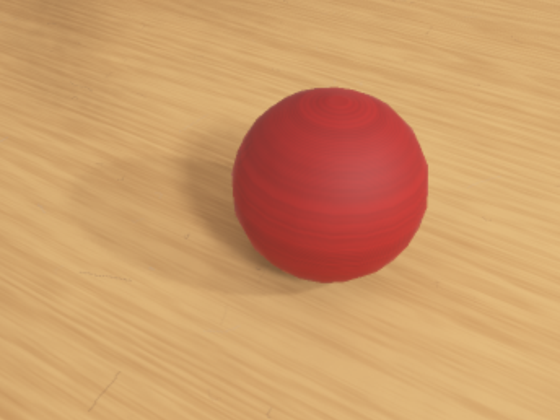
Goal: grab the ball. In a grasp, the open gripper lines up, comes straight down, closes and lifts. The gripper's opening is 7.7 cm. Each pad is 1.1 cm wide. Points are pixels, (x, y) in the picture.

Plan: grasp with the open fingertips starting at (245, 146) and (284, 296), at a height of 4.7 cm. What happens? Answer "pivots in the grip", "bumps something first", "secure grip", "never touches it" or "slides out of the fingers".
bumps something first
